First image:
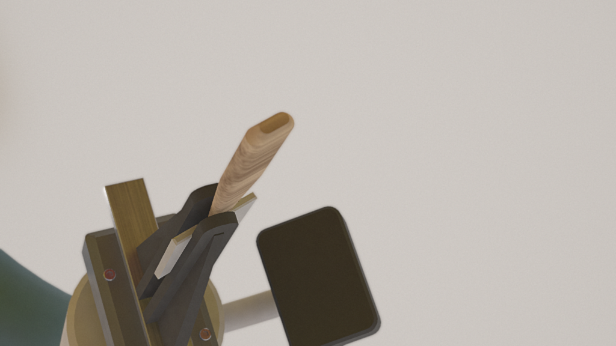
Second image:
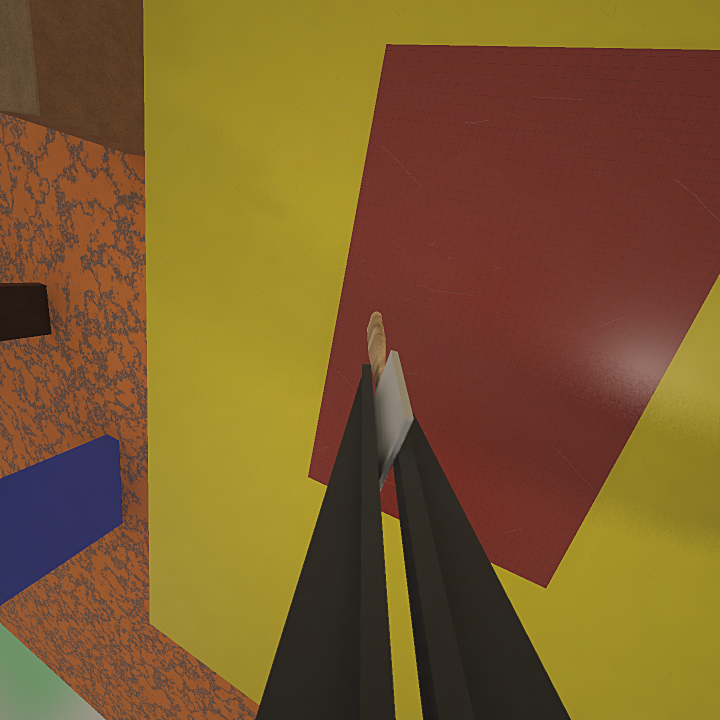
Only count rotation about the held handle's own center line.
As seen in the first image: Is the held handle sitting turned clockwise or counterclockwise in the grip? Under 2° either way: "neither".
Counterclockwise
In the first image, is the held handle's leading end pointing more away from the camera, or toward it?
Toward
